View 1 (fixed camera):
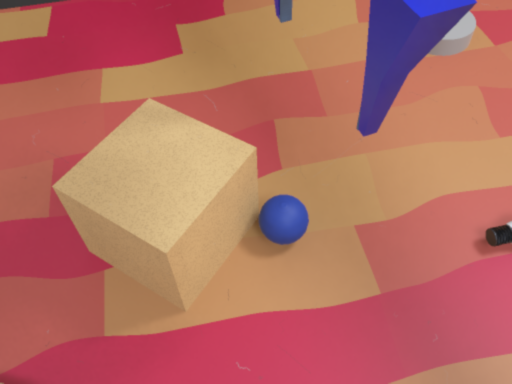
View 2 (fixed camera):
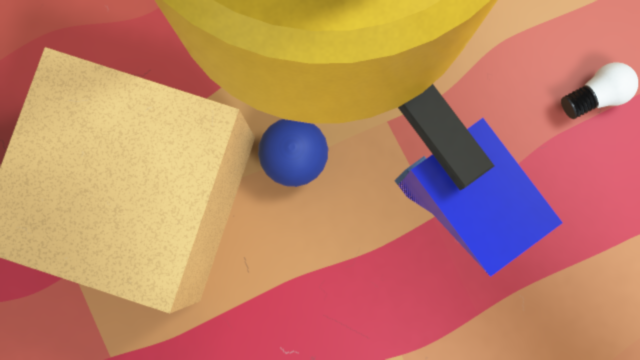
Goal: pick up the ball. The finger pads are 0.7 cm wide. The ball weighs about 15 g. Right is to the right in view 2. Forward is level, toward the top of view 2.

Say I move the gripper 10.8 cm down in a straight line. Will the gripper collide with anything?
No.
